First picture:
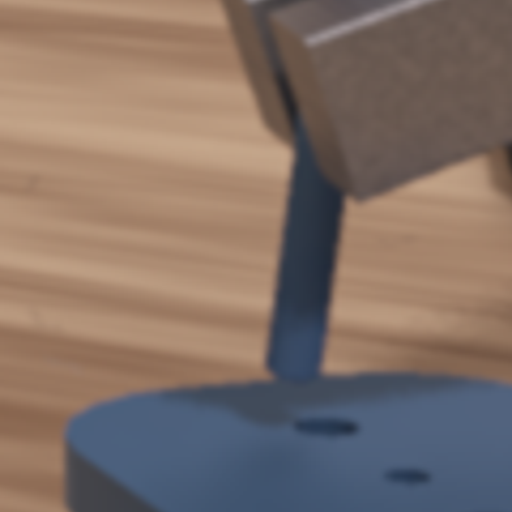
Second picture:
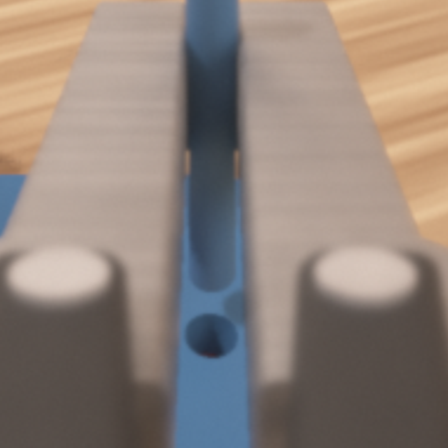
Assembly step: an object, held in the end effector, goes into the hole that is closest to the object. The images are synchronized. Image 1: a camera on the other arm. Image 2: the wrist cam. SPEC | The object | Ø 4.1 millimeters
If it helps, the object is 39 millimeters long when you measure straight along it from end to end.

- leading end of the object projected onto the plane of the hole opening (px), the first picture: [290, 430]
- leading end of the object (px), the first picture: [292, 373]
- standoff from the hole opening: 4 mm
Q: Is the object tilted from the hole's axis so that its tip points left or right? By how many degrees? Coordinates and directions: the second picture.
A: right, 4 deg
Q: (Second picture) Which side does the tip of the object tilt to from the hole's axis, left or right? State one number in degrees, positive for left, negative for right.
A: -4
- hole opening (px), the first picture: [326, 427]
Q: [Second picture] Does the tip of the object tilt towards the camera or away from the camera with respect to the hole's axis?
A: away
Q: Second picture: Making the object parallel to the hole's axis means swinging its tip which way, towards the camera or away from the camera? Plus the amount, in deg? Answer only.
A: towards, 5 deg
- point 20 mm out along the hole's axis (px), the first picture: [334, 155]
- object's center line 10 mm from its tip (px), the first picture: [310, 239]
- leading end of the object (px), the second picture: [212, 274]
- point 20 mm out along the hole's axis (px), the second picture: [230, 166]
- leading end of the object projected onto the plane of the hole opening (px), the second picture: [208, 308]
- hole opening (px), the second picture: [211, 335]
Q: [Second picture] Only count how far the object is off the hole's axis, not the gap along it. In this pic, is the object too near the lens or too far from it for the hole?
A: Too far
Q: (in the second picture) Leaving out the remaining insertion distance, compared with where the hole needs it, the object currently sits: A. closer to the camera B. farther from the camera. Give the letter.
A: B
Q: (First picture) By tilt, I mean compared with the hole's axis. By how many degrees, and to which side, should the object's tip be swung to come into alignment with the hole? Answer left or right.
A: 6 degrees, right
